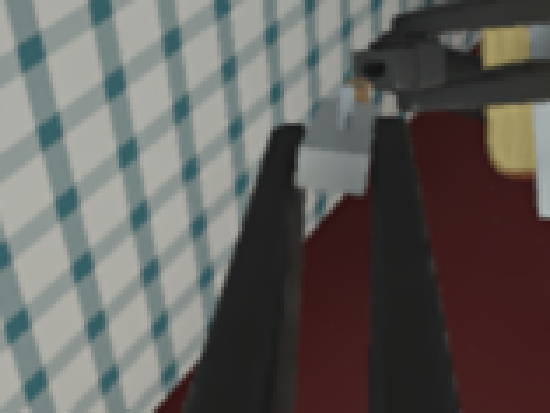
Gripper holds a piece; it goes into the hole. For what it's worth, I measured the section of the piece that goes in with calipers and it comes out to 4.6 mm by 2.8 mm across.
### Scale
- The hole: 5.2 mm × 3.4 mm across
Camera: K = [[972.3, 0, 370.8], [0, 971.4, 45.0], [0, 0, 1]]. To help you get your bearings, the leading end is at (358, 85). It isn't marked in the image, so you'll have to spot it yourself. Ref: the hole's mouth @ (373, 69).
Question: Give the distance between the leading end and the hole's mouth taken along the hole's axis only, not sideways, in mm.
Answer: 14.8

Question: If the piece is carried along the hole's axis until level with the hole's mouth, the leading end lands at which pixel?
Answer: (390, 78)

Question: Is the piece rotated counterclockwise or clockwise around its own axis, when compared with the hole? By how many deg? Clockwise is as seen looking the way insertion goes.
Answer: Unclear from this view: somewhere between 41 deg clockwise and 3 deg clockwise. A closer look or another angle would help.

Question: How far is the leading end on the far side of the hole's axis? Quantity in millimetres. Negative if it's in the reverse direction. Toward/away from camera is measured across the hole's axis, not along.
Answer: -3.0

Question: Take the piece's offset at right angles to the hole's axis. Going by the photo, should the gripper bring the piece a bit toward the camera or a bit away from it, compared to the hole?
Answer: A bit away from the camera, 3.0 mm.

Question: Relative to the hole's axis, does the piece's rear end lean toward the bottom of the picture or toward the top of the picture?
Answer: down

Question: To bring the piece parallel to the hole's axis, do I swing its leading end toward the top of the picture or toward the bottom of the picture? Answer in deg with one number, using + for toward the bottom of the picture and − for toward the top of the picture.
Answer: +10

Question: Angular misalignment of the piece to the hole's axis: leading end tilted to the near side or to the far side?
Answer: far side

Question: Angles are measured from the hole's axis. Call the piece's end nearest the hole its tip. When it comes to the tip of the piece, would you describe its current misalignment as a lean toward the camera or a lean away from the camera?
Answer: Away

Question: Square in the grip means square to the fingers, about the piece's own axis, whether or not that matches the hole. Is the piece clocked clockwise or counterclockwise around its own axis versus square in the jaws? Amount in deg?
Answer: Hard to tell from this view: probably between 31 deg clockwise and 7 deg counterclockwise. A closer look or another angle would help.
